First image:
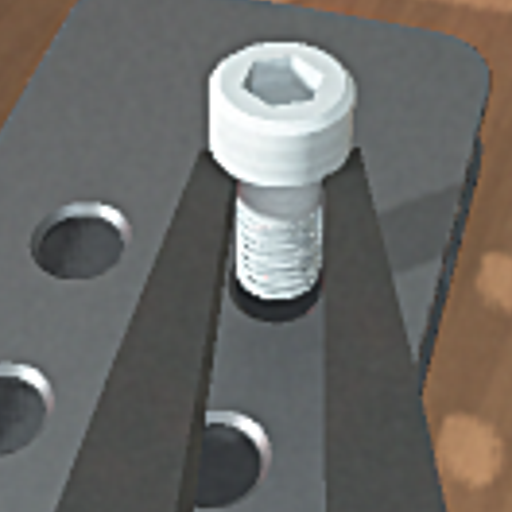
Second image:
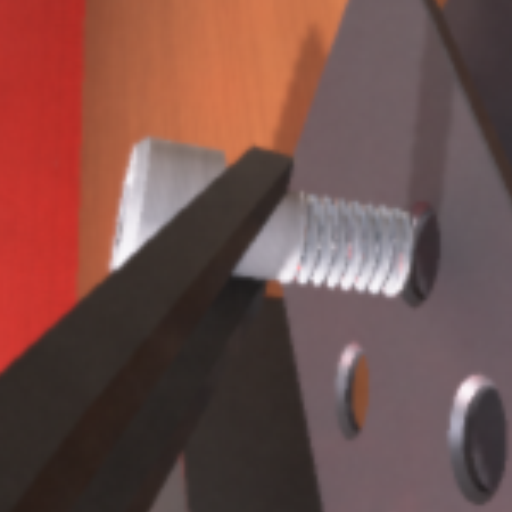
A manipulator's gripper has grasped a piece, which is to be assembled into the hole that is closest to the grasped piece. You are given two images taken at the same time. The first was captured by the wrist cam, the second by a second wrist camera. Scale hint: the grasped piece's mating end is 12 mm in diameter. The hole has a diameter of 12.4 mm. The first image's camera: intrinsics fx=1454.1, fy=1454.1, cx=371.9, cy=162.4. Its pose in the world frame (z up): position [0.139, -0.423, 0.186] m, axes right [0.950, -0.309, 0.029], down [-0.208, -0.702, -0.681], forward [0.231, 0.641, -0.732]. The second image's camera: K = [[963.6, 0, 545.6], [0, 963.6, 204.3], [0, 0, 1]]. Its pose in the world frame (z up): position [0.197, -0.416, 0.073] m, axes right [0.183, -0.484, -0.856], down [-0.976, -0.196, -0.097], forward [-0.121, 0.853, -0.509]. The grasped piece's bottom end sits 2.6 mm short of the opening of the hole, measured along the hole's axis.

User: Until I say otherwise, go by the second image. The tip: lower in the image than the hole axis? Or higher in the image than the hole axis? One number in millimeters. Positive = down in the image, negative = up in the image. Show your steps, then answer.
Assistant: Tip at (399, 253), hole at (417, 254)
Gap along the axis ≈ 2.6 mm
Pushed straight in, it lands at (417, 254)
Its miss has a component of 0.3 px down in the image
Scale that way ≈ 7.3 px/mm
Offset = 0.3 / 7.3 = 0.0 mm
=> 0.0
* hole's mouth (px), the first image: (278, 281)
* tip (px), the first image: (278, 270)
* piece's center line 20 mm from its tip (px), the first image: (280, 167)
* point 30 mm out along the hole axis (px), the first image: (274, 138)
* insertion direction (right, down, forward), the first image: [-0.03, 0.68, 0.73]
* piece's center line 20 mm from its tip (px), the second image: (250, 230)
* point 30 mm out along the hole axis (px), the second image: (189, 236)
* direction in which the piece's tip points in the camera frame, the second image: [0.88, 0.17, 0.45]
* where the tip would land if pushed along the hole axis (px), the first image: (278, 282)
